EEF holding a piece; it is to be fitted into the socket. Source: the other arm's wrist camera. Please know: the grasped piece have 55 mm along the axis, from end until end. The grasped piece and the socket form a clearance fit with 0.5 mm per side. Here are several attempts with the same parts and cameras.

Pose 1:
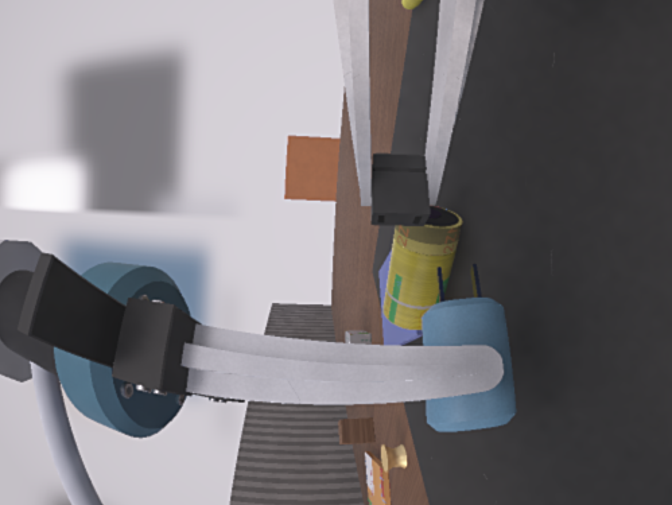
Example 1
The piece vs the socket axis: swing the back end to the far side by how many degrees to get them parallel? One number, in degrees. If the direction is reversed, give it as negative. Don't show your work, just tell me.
11
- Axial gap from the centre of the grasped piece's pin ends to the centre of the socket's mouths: 17 mm

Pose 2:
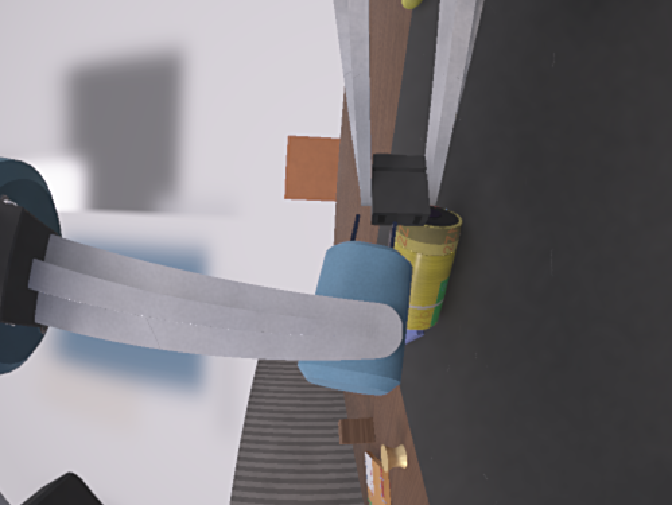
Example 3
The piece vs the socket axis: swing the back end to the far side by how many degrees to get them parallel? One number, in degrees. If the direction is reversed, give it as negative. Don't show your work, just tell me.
15
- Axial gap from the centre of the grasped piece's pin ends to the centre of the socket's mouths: 2 mm

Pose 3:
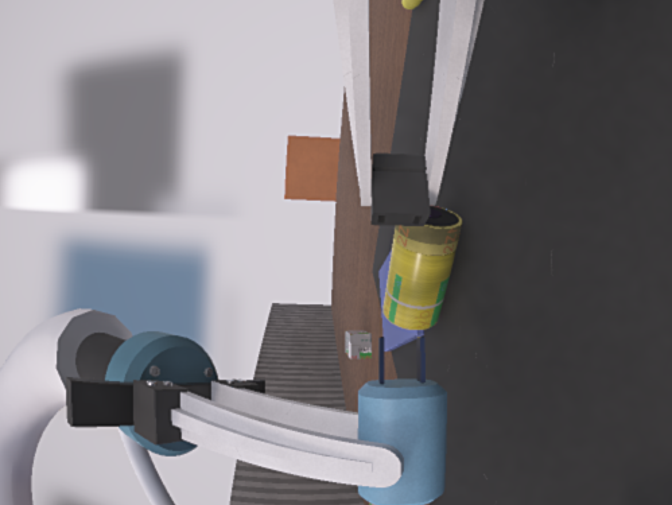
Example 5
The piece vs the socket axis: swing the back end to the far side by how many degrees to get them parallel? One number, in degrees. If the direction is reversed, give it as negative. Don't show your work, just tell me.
0
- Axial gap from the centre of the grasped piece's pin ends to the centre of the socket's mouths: 40 mm

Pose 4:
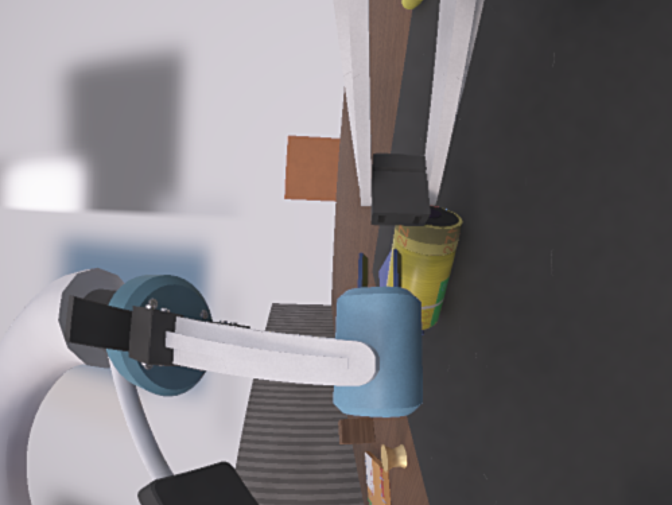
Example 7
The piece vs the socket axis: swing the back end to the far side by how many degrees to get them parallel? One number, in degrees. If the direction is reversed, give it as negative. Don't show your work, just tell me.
4
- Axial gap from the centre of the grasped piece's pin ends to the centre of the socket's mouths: 11 mm

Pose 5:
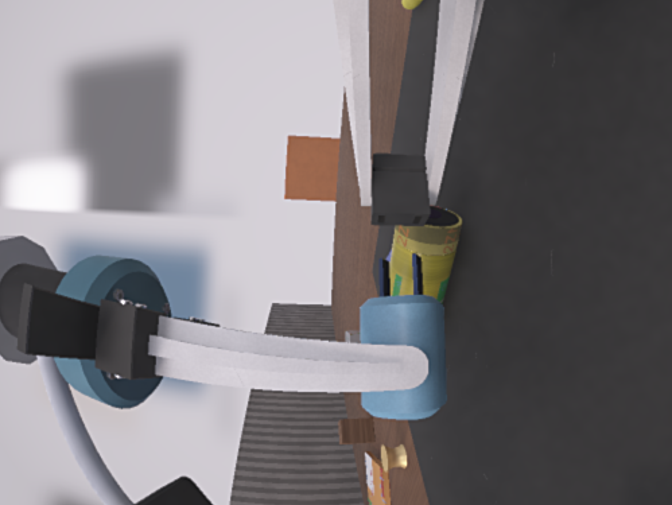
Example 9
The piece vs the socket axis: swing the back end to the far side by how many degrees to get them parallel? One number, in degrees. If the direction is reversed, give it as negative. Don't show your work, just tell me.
-2
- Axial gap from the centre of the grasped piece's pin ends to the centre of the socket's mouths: 12 mm

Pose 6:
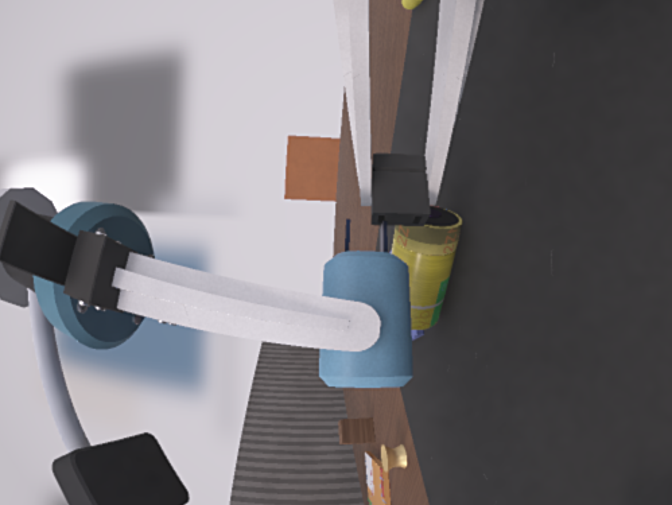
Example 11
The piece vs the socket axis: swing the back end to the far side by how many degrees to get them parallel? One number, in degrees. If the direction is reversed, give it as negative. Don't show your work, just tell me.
7
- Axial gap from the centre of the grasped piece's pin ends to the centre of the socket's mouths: 1 mm

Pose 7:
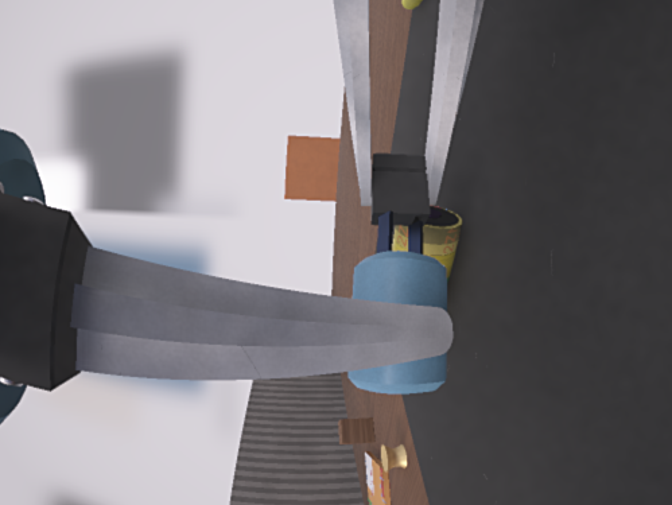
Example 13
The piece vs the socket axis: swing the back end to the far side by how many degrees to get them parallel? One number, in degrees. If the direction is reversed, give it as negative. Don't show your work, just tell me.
1
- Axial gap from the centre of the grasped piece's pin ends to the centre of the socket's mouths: 1 mm

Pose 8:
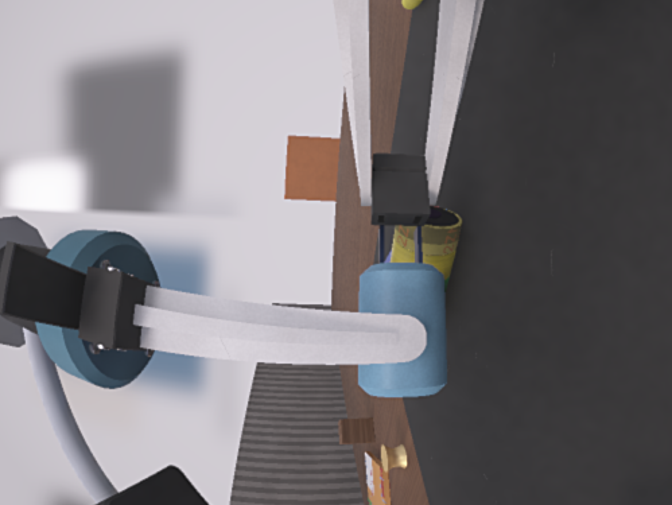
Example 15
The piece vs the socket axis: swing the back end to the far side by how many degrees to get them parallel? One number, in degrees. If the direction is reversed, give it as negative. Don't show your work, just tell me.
0
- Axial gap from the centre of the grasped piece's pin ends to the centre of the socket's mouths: 3 mm
